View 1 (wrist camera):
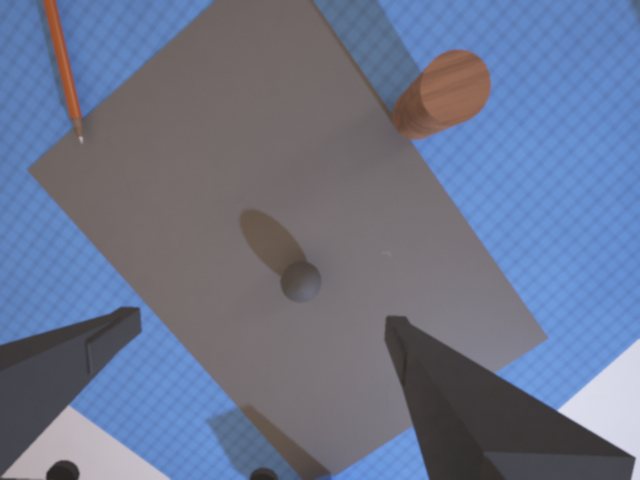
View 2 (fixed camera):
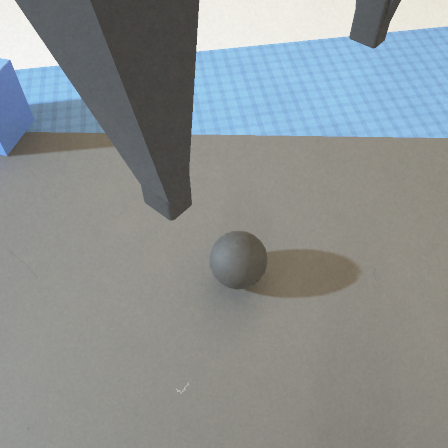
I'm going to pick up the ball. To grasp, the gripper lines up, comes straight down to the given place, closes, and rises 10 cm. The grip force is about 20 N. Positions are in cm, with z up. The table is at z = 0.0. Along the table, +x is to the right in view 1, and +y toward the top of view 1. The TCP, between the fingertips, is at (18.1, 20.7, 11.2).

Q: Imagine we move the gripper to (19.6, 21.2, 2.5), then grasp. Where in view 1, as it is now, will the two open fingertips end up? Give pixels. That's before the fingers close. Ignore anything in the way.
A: (227, 262) and (384, 267)

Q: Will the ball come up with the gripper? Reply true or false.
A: false

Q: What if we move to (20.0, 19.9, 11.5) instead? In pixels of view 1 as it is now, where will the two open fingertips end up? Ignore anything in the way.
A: (181, 339) and (427, 348)

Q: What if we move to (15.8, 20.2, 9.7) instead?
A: (111, 315) and (330, 323)

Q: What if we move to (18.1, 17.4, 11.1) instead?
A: (150, 384) and (381, 392)

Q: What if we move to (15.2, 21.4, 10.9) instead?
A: (80, 301) and (319, 309)

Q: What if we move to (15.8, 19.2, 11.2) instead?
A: (93, 350) and (331, 358)

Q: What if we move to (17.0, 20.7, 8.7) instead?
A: (145, 300) and (353, 307)

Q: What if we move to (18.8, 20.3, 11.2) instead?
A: (157, 328) and (399, 336)
